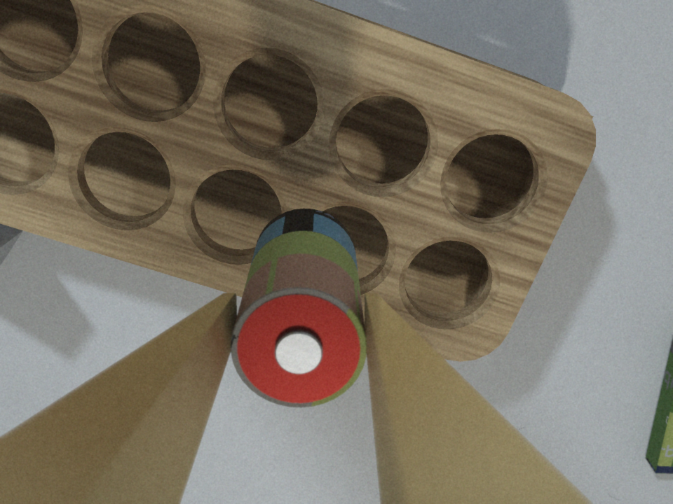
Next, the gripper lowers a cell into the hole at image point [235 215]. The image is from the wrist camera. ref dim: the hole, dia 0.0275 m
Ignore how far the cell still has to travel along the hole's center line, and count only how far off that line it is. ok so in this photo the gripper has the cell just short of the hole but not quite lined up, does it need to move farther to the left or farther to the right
farther to the left
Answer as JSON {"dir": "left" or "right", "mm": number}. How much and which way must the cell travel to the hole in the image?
{"dir": "left", "mm": 21.7}
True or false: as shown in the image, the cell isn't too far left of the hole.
True
